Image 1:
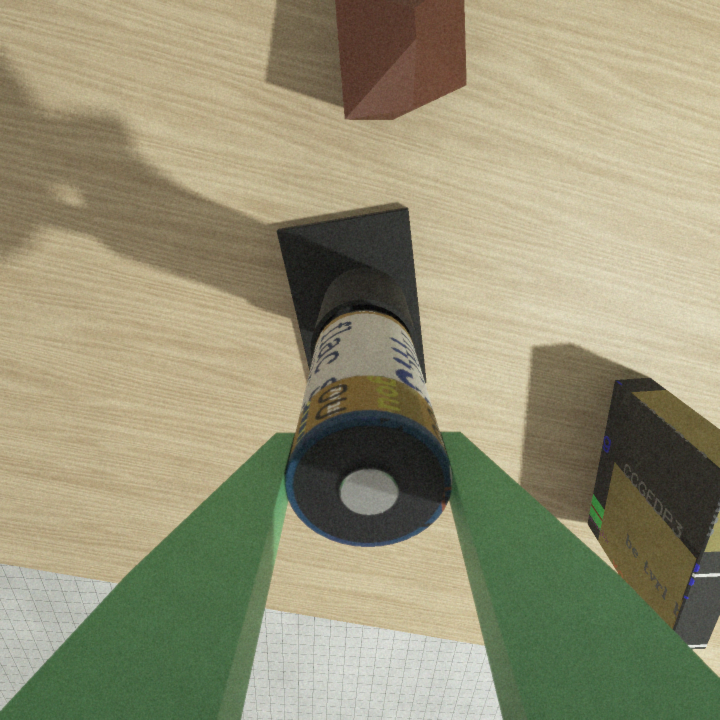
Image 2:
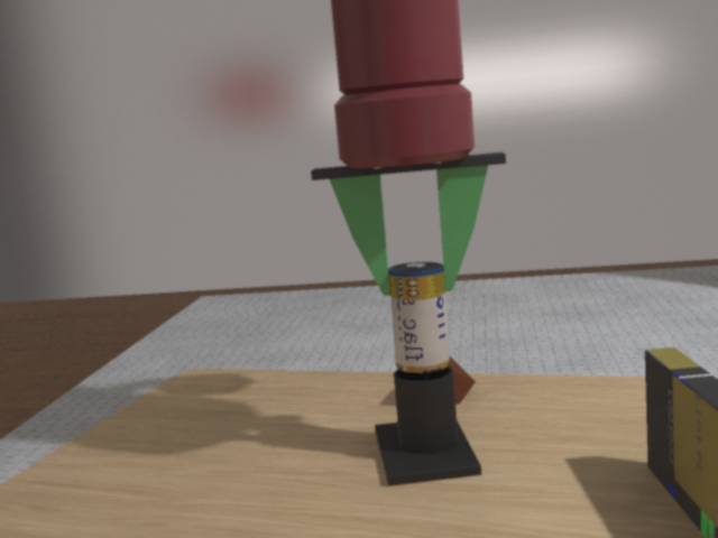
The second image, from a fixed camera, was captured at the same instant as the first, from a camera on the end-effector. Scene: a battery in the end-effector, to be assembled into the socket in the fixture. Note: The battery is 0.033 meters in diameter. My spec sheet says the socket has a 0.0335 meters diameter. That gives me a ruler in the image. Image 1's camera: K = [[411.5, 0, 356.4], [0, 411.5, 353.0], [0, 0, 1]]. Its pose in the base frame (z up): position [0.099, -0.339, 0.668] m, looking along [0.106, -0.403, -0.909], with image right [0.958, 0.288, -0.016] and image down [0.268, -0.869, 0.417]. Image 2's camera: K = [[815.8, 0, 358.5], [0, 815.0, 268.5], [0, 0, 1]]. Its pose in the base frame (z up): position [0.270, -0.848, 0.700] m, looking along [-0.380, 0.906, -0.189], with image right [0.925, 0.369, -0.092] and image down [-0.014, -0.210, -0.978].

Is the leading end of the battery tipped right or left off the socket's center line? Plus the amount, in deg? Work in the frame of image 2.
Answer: Left, 1°
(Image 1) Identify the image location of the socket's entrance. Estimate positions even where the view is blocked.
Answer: (364, 351)
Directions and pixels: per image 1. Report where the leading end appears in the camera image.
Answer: (364, 356)
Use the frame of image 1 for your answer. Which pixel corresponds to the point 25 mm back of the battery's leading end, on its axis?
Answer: (365, 395)
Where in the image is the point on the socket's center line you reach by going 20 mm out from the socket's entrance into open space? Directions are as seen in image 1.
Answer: (364, 378)
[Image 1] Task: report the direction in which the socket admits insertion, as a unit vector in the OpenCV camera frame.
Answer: [0.02, -0.42, 0.91]
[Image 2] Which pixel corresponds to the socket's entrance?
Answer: (423, 372)
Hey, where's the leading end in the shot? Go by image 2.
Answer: (422, 364)
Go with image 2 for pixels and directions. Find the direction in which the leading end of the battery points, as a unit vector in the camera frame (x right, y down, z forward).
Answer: [0.08, 0.98, 0.19]
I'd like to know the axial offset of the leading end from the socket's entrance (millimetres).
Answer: 5.0 mm
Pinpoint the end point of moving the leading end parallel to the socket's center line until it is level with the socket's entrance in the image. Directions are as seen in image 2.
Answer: (423, 372)
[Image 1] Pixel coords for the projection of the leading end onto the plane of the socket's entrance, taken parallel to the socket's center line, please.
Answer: (364, 350)
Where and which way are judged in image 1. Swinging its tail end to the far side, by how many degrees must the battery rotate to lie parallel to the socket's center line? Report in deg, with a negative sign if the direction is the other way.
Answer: 0
